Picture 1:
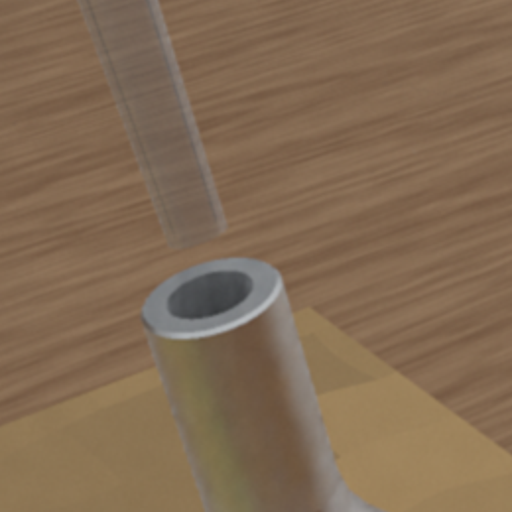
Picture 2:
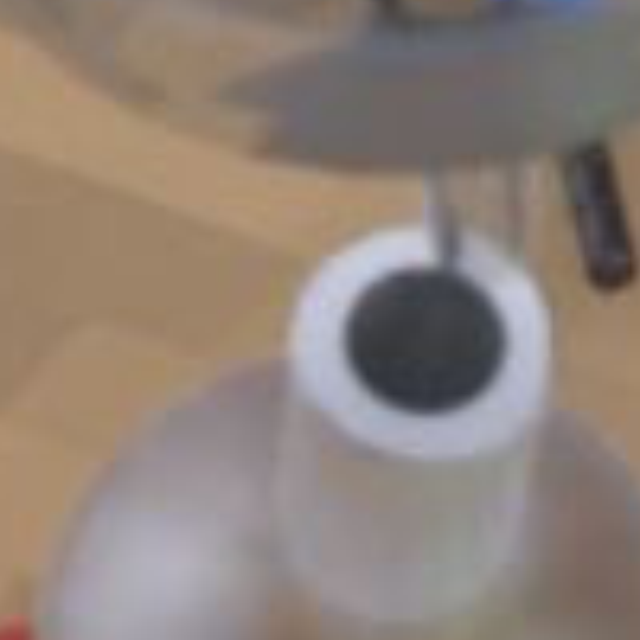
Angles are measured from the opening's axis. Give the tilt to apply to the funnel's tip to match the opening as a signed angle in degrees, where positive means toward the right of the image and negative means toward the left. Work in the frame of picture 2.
-6°
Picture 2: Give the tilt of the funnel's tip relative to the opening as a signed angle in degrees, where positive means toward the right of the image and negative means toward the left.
+6°
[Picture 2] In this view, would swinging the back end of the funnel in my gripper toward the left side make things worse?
Yes
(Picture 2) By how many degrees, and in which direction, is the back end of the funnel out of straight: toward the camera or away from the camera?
8°, toward the camera
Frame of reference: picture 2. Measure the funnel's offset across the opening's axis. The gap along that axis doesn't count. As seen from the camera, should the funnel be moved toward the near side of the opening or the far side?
near
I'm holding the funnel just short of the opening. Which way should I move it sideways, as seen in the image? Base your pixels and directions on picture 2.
Left.
